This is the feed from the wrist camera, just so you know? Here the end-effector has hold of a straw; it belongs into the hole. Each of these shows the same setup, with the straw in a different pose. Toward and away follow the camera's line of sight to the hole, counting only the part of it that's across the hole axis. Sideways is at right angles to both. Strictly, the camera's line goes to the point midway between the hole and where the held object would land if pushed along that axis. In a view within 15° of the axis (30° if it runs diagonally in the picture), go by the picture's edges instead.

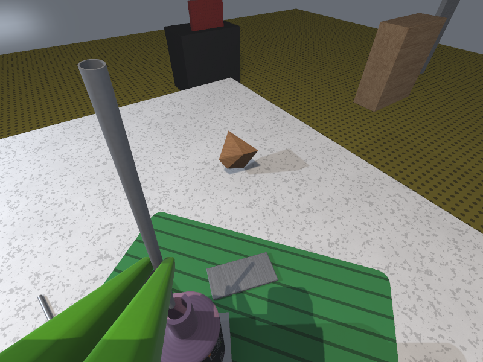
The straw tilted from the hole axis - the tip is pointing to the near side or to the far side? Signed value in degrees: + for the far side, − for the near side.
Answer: +6
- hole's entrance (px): (176, 307)

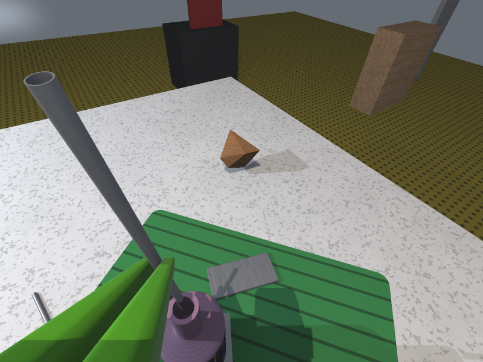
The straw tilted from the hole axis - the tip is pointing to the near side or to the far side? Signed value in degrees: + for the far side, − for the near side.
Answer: +6
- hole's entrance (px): (183, 307)

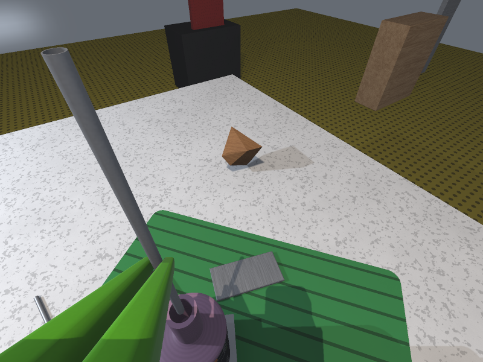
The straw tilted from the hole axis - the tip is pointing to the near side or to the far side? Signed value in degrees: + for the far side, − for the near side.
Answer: 0
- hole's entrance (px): (180, 310)

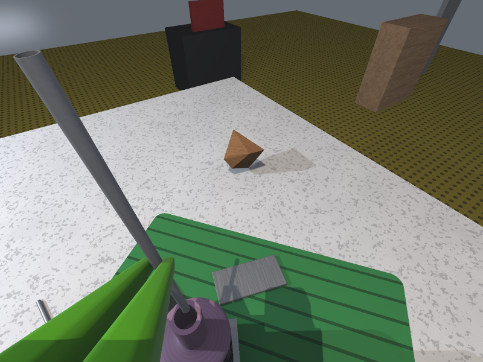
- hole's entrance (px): (185, 316)

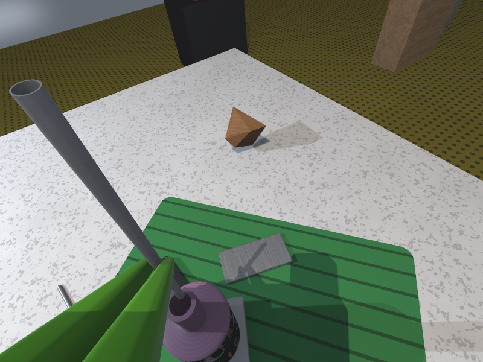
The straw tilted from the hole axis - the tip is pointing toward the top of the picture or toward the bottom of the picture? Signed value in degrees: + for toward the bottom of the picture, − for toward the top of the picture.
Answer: -3
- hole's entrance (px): (180, 303)

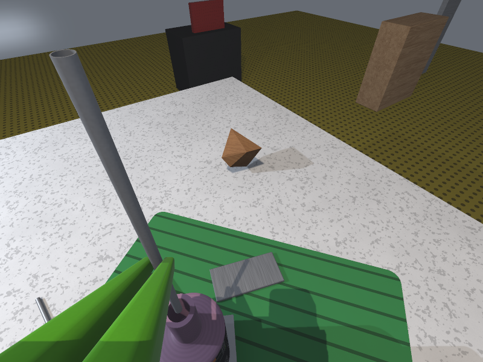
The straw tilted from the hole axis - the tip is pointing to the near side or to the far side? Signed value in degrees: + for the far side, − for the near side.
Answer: +2
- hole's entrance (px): (178, 310)

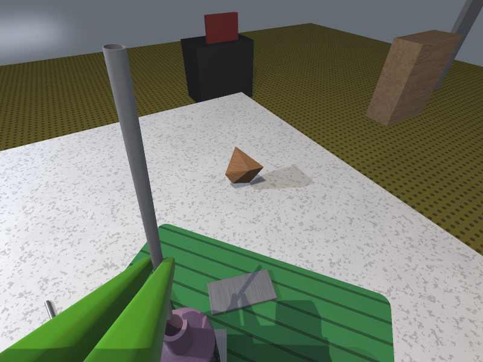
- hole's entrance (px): (172, 324)

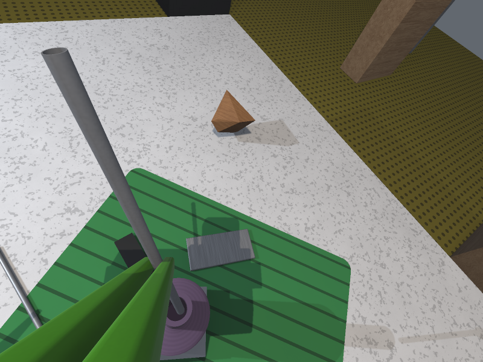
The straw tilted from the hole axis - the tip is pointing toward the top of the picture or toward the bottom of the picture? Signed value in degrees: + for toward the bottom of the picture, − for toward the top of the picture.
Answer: +13
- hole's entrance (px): (176, 308)
